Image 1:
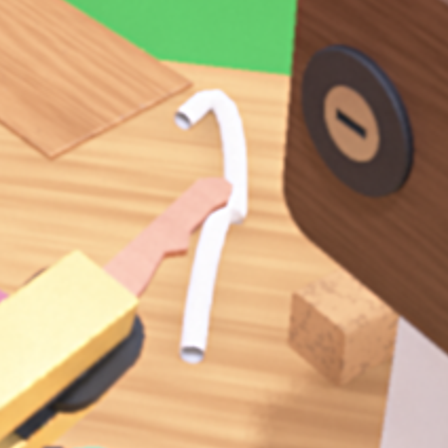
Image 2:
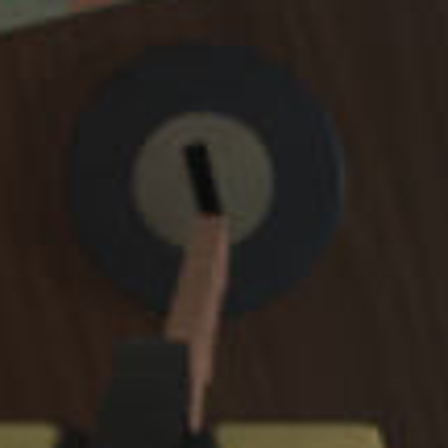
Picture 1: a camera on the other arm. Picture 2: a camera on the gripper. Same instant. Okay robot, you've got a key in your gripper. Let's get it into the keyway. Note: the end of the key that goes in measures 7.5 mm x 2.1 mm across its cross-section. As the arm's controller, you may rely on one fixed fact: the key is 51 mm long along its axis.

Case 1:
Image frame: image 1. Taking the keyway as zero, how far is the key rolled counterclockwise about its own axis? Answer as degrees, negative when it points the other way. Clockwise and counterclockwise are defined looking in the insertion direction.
-15
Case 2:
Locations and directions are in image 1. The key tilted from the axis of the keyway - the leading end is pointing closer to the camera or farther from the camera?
farther
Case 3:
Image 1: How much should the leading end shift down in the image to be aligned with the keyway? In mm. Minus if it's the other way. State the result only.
-1.0
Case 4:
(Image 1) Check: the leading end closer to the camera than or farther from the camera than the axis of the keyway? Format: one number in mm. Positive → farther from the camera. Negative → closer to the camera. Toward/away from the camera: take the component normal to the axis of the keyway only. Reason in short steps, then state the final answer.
Leading end at (228, 184), keyway at (351, 123)
Gap along the axis ≈ 28.0 mm
Pushed straight in, it lands at (360, 126)
Its miss has a component of 7.3 px closer to the camera
Scale that way ≈ 3.39 px/mm
Offset = 7.3 / 3.39 = 2.2 mm
So: -2.2
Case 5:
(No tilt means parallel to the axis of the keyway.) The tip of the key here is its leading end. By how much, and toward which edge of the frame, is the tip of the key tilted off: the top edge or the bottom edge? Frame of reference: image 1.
16° toward the top edge
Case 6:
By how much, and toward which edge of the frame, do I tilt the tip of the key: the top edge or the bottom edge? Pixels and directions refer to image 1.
16° toward the bottom edge
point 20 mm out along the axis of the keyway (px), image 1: (258, 164)
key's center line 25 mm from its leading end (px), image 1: (129, 276)
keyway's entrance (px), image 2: (202, 182)
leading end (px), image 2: (214, 244)
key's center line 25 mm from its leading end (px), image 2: (176, 415)
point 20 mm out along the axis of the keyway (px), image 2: (198, 207)
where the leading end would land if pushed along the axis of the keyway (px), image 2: (217, 202)
